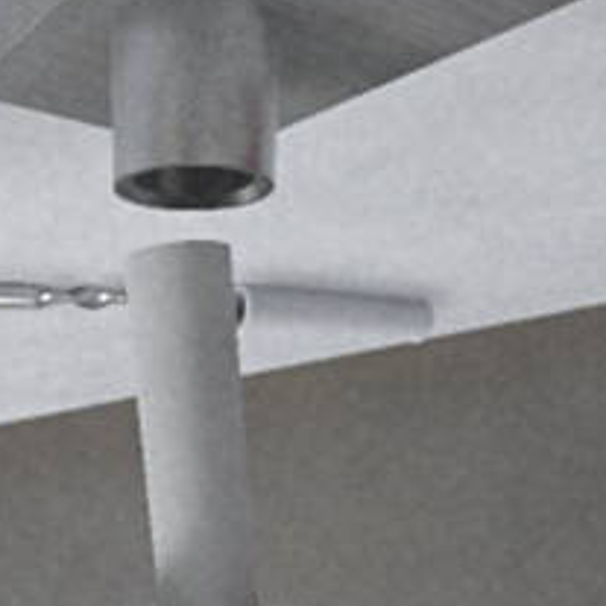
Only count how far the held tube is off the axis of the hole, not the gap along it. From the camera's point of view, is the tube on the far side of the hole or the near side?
The far side
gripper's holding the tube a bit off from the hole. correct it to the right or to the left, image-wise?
to the right
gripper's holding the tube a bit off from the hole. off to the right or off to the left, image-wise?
to the left
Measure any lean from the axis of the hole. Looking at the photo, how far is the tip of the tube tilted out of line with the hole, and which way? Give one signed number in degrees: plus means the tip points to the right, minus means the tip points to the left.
-6.0°
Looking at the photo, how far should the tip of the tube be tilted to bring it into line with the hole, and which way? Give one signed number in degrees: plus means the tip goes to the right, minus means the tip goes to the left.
6.0°
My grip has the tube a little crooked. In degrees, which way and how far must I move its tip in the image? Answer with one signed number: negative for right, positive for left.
-6.0°
